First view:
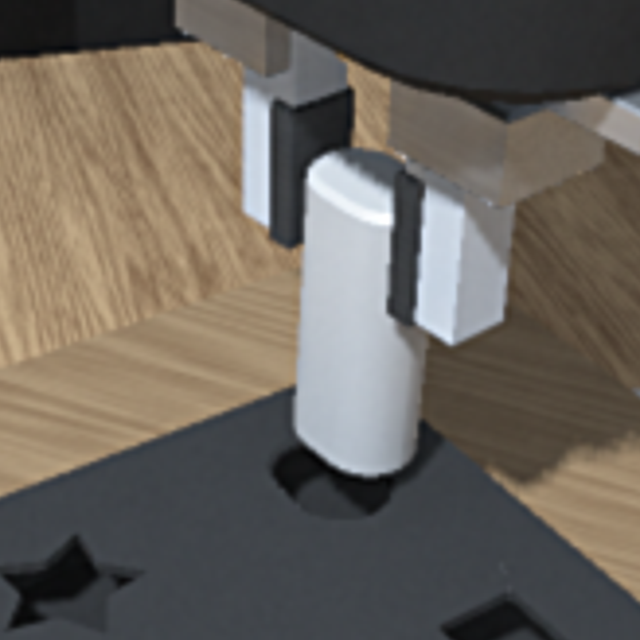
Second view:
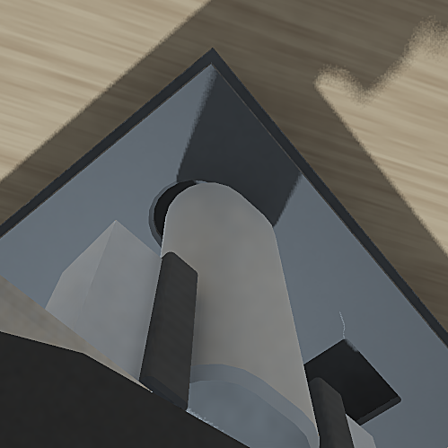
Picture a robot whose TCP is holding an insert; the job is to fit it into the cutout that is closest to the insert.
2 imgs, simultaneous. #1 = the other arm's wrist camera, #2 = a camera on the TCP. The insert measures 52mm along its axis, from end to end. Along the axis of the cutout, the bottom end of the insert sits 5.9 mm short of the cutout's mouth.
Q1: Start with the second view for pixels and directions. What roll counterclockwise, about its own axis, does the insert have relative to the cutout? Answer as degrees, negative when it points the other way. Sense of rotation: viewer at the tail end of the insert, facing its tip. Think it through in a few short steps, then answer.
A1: Across its tip, its midline runs from [195, 252] to [247, 205]
Matched to the cutout, that would run from [192, 250] to [249, 208]
So it's rolled about 6° counterclockwise
Answer: 6
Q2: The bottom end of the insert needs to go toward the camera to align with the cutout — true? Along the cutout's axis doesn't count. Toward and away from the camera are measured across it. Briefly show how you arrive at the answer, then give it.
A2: The second view: tip at [220, 229], cutout at [204, 231]
The first view: tip at [354, 438], cutout at [331, 475]
Let g be the gap along the axis, d the offset away from the second view's camera, and s the offset to the right in the second view
s ≈ 3.3 mm
In the second view it looks -0.5 mm out along the axis: 0.44 g + 0.9 d - 0.03 s = -0.5
In the first view it looks 6.4 mm out along the axis: 0.78 g - 0.63 d - 0.07 s = 6.4
Solving: g = 5.8 mm, d = -3.3 mm
Answer: no
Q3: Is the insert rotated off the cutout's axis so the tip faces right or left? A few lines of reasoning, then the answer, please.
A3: Tip at [220, 229]
30 mm back along its center line: [225, 325]
If it were straight, that would be at [219, 319]
The difference has a component of 6.1 px right
At about 6.74 px/mm, that's 6.1 / 6.74 = 0.9 mm
Its tail end leans asin(0.9 / 30) = 2° that way, so its tip points left
Answer: left
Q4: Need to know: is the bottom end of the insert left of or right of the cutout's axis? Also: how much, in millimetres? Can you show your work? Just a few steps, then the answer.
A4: Tip at [220, 229], cutout at [204, 231]
Gap along the axis ≈ 5.9 mm
Pushed straight in, it lands at [221, 216]
Its miss has a component of 16.3 px right
Scale that way ≈ 4.9 px/mm
Offset = 16.3 / 4.9 = 3.3 mm
Answer: right, 3.3 mm
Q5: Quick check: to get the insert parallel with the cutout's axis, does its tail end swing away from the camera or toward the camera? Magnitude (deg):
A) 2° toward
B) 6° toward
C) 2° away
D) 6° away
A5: A
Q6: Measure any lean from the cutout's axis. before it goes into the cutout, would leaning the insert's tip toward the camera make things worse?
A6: yes
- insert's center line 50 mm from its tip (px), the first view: [374, 191]
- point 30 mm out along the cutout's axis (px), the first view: [336, 332]
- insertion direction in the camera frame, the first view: [-0.05, 0.82, 0.57]
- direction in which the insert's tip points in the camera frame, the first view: [-0.08, 0.80, 0.60]
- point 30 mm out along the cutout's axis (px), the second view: [198, 315]
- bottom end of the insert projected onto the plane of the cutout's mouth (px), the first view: [353, 465]
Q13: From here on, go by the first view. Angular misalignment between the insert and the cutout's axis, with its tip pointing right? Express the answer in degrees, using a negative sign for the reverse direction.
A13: -2
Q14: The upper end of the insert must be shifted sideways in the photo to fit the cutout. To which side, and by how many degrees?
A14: Left, 2°
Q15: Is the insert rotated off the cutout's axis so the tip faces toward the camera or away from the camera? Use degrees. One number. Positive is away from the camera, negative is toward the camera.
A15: 2
